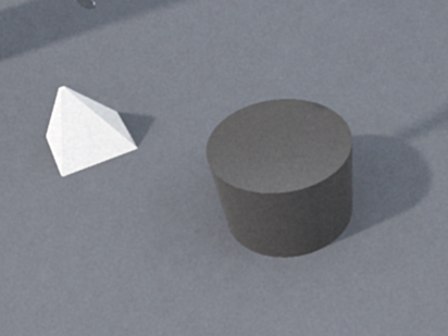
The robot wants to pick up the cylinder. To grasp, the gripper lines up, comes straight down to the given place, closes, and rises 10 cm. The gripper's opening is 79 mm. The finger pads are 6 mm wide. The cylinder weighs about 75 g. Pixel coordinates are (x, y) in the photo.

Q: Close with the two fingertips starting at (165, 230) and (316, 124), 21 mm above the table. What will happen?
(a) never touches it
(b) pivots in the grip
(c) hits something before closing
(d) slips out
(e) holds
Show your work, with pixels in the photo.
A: Way in: clear.
The fingers overlap it by 15 mm from their tips.
Width at the pads: 50 mm
Once gripped, the pads press on it about 20° from head-on.
Weight: about 75 g
Center of mass: (284, 176), 10 mm horizontally from the middle of where it's gripped
The pads can hold that.
Answer: e
